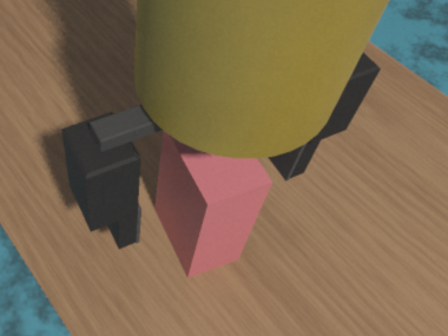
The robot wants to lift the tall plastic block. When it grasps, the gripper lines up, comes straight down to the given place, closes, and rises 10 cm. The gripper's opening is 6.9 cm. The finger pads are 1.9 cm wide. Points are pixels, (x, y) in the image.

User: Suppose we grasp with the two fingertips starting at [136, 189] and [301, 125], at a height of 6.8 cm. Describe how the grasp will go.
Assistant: The fingers miss it, and close on air.
